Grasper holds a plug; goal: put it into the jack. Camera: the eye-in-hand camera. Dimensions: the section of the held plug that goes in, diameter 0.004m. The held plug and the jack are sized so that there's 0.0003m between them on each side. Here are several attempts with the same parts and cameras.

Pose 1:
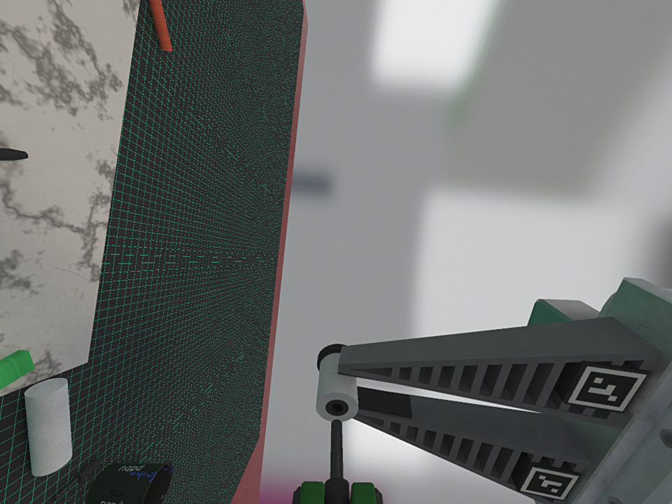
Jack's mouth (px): (337, 407)
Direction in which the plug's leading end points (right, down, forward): [0.00, -0.38, 0.93]

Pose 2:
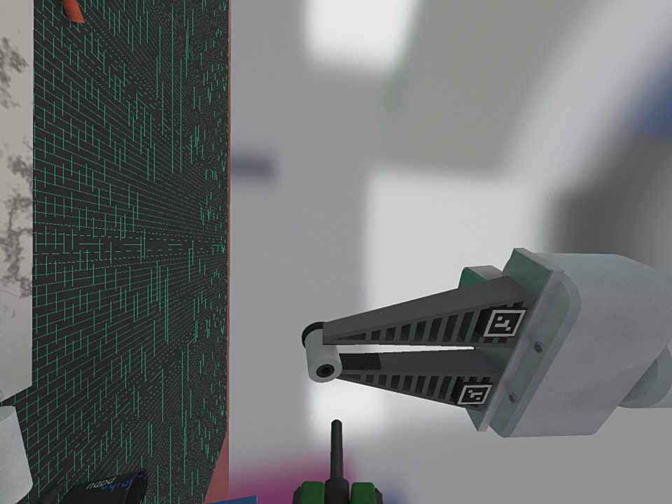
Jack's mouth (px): (325, 370)
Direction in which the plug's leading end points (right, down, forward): [0.00, -0.38, 0.93]

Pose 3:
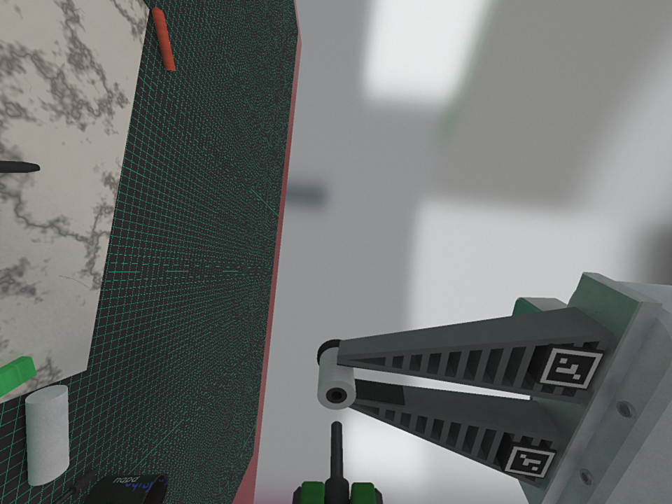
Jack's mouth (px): (336, 395)
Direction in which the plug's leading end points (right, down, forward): [0.00, -0.32, 0.95]

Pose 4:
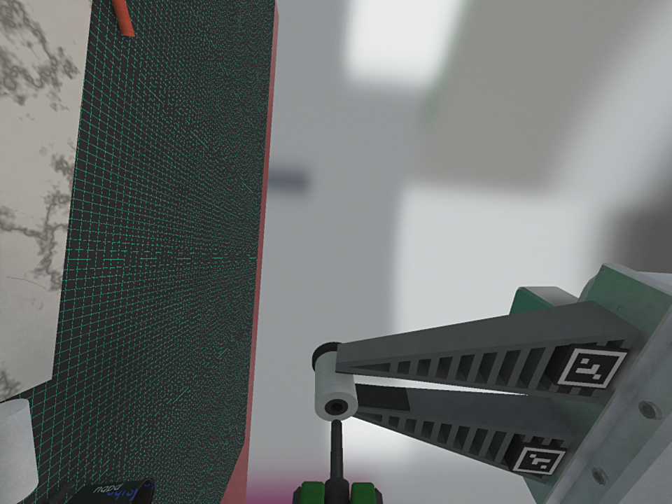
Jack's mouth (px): (336, 407)
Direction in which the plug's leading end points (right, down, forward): [0.00, -0.38, 0.93]
